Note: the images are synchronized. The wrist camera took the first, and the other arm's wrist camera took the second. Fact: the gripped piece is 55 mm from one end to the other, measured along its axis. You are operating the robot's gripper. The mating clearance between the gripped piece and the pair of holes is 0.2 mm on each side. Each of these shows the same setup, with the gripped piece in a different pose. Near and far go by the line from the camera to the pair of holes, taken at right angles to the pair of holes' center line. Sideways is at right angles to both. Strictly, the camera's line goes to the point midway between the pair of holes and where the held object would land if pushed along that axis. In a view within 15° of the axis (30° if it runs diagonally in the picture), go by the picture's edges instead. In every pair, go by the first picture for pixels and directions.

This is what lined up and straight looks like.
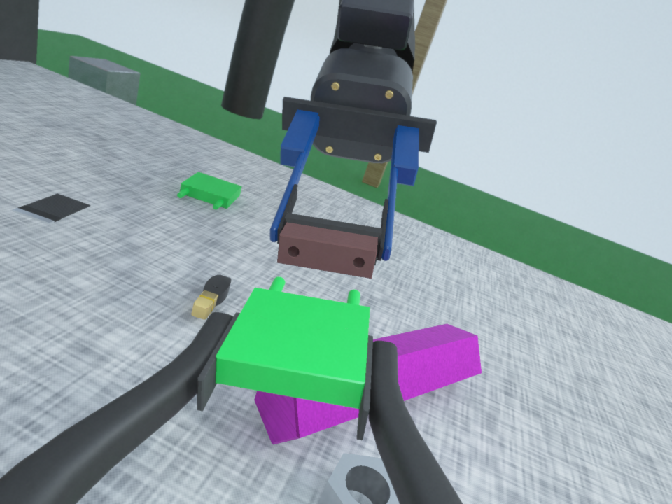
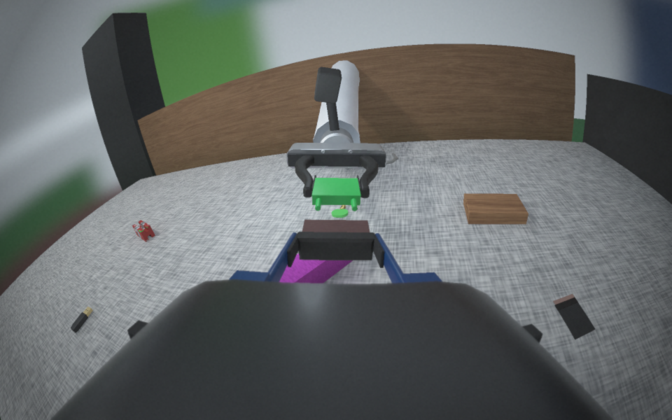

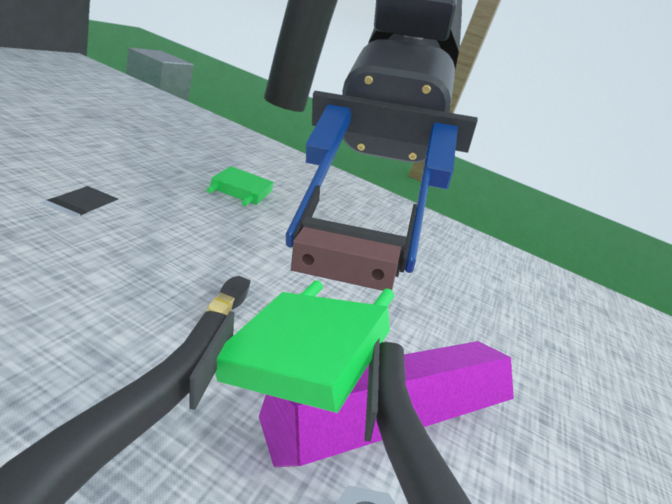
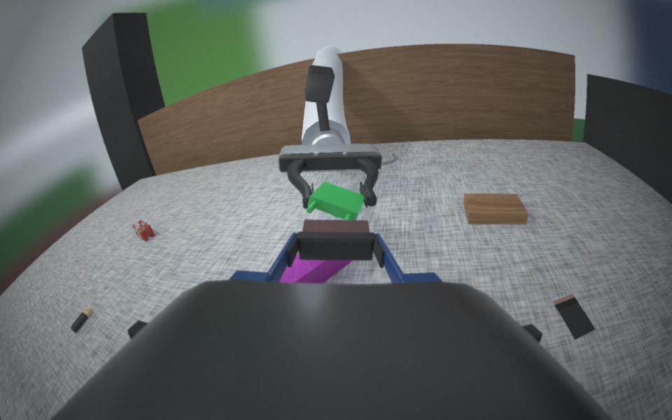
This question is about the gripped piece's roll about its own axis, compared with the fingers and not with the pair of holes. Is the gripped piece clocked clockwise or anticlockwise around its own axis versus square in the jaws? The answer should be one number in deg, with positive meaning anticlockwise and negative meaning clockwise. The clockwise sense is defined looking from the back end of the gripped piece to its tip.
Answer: 16

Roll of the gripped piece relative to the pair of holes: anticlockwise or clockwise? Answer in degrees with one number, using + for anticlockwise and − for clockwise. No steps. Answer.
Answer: 15

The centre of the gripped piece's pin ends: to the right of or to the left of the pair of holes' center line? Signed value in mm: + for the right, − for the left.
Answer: 6.7

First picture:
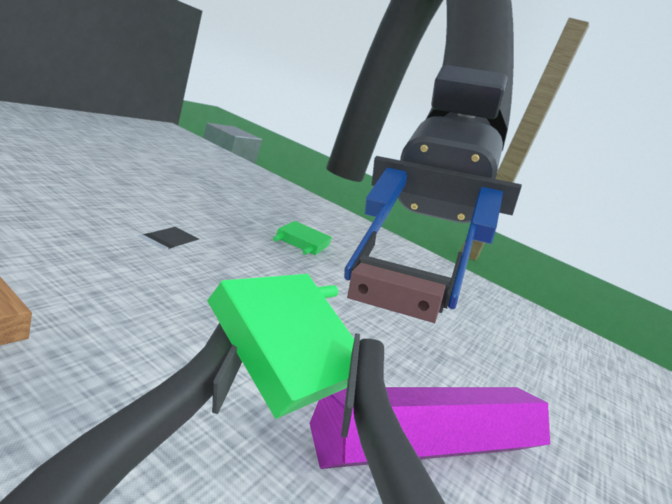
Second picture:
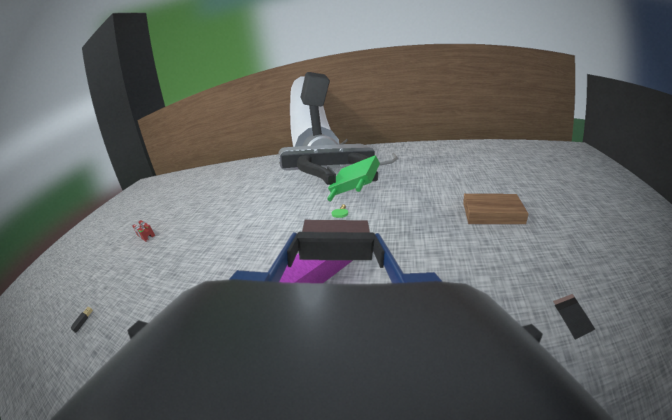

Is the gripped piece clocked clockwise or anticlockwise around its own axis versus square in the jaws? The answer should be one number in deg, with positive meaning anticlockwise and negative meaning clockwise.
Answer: -36

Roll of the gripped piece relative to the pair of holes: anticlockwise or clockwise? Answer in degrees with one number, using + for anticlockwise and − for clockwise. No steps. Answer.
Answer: -31

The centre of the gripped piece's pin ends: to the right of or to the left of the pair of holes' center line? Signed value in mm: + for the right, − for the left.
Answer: -4.7

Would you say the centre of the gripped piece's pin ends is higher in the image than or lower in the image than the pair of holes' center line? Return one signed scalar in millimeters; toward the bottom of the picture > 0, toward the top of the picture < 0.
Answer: -5.8

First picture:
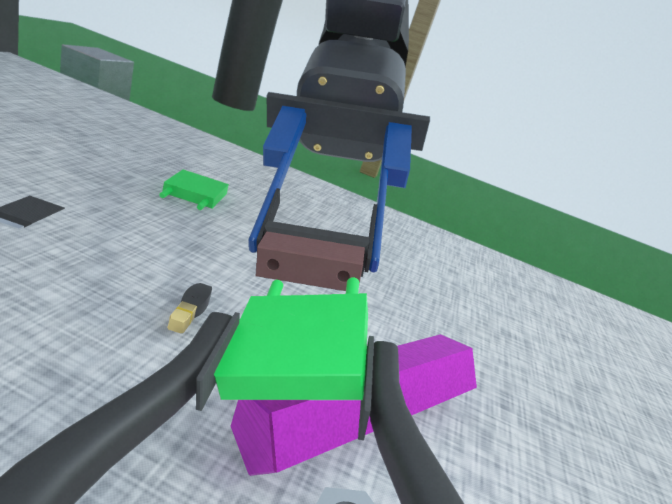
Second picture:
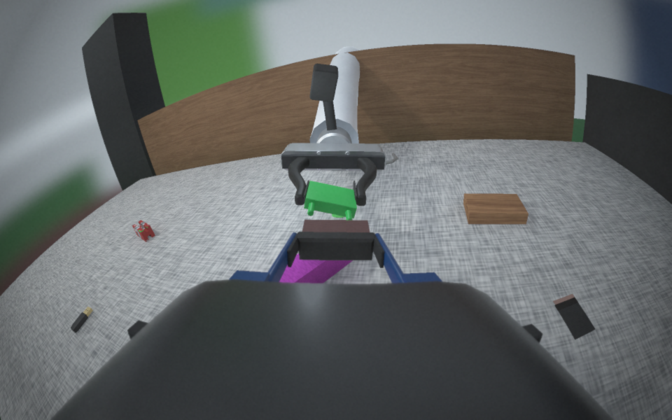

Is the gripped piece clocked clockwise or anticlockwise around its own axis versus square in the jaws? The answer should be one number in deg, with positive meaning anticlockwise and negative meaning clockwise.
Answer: 12

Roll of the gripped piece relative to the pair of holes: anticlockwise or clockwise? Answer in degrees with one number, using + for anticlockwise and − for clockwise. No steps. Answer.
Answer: 12

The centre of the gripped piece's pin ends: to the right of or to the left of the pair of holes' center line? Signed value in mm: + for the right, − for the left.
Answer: 4.1

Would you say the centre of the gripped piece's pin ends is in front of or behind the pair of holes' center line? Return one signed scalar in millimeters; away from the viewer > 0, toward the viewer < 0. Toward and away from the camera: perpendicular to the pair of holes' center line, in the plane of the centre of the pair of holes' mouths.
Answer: -2.2

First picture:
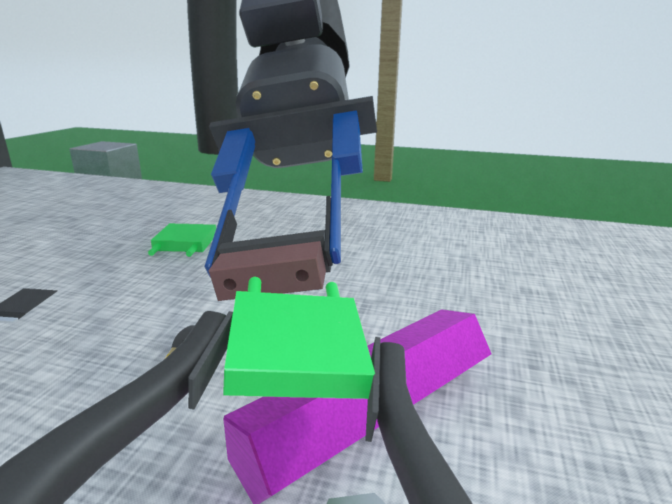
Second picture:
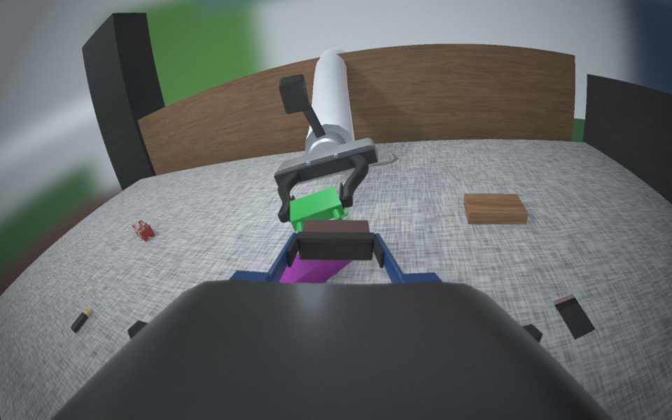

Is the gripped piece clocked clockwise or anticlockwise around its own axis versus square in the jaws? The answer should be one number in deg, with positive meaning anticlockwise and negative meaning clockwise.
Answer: 0

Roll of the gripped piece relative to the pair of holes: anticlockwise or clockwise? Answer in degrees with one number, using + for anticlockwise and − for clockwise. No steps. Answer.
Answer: -17

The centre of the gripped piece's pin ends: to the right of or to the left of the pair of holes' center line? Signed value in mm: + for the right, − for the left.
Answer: 10.5

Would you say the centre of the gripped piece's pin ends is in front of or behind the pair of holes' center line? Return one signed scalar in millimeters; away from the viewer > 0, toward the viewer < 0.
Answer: -4.4
